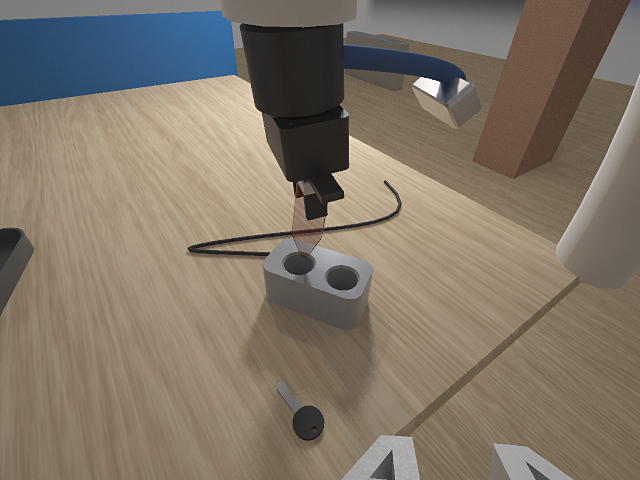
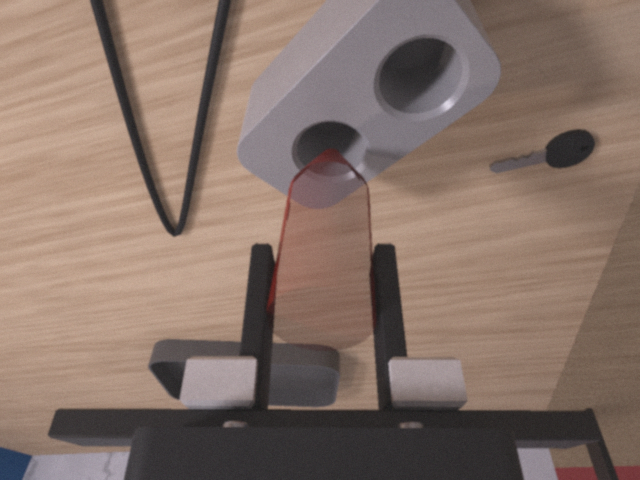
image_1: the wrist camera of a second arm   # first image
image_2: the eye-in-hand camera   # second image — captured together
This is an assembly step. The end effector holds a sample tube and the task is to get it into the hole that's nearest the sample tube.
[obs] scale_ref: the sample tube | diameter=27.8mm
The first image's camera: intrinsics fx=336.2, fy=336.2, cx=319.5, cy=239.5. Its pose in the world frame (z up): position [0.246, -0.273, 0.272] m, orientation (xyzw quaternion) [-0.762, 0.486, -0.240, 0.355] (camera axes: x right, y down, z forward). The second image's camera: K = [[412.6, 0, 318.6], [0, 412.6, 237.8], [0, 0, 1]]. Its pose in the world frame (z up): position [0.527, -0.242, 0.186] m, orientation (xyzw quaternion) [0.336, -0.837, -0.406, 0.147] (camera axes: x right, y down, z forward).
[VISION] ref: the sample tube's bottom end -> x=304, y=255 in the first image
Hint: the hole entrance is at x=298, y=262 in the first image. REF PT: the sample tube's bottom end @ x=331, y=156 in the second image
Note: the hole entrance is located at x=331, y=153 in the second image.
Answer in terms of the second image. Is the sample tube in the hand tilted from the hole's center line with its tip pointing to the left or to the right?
Right
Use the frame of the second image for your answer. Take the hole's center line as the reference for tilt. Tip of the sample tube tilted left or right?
Right
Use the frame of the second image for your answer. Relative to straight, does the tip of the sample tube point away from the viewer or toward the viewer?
away
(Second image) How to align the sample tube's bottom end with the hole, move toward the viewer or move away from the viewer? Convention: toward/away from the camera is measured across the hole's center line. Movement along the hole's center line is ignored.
Away
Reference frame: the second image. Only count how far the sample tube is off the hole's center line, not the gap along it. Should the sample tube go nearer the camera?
No
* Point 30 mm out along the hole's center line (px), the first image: x=298, y=238
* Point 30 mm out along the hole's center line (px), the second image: x=330, y=207
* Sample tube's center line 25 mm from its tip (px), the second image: x=328, y=196
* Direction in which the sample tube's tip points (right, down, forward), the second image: [0.06, -0.69, 0.72]
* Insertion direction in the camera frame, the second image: [0.03, -0.78, 0.63]
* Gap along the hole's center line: 7.6 mm
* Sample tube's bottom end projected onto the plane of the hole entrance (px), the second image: x=331, y=143
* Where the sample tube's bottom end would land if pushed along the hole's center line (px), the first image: x=304, y=261
